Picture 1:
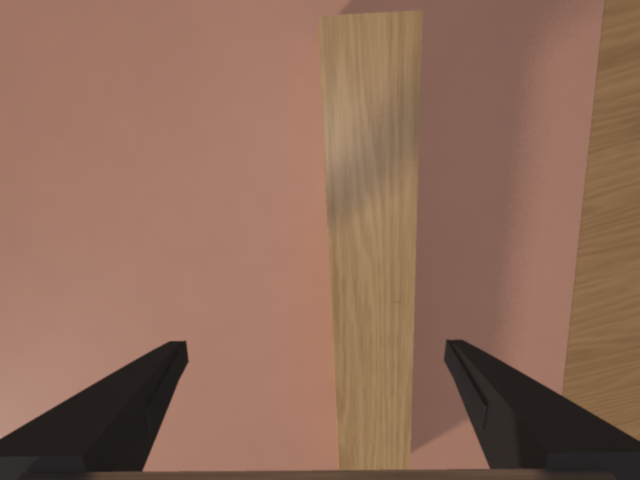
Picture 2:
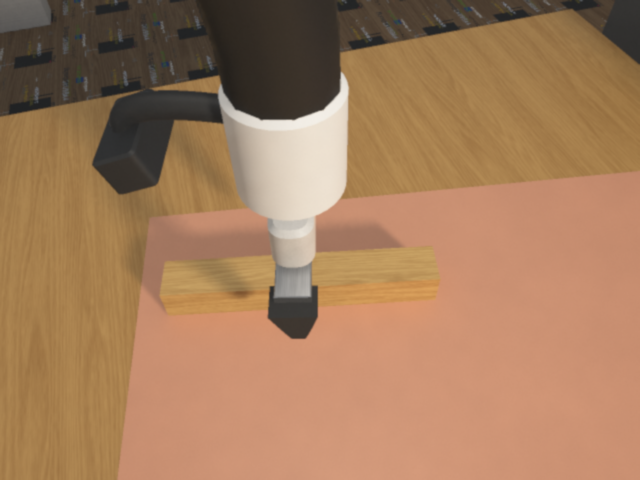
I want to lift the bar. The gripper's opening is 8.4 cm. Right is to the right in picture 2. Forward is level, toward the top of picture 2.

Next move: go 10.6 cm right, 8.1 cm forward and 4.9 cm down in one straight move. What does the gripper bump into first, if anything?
The bar
